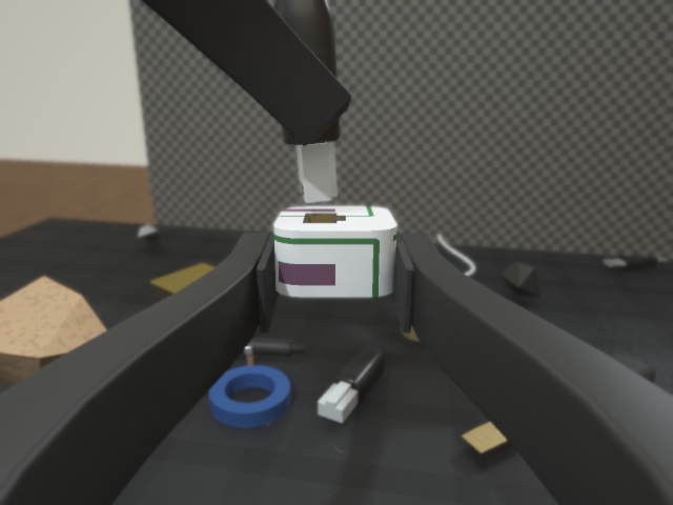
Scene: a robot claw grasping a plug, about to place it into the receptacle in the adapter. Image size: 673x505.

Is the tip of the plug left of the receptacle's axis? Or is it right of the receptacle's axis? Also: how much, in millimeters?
1 mm left

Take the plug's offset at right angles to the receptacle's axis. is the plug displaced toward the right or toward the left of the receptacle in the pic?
toward the left

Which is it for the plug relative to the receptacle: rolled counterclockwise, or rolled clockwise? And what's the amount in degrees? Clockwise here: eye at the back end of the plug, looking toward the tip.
11° counterclockwise

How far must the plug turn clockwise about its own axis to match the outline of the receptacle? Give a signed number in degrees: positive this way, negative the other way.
11

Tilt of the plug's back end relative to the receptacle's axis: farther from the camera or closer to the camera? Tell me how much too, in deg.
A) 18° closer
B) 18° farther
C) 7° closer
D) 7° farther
C

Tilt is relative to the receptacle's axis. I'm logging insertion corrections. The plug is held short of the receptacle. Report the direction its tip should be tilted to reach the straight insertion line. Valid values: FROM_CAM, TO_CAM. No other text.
TO_CAM

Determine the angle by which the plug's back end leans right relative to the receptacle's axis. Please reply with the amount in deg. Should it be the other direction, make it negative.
-4

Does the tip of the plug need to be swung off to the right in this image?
No.

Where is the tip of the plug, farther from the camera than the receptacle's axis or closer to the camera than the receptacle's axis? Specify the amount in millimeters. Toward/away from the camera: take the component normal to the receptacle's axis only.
9 mm farther
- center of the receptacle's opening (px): (320, 218)
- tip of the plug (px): (315, 196)
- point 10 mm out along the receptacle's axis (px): (320, 178)
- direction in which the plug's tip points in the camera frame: [0.06, 0.93, 0.37]
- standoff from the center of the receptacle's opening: 4 mm
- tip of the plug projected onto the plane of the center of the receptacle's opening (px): (315, 211)
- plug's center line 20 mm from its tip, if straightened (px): (314, 118)
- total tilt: 8°
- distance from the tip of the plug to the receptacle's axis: 9 mm
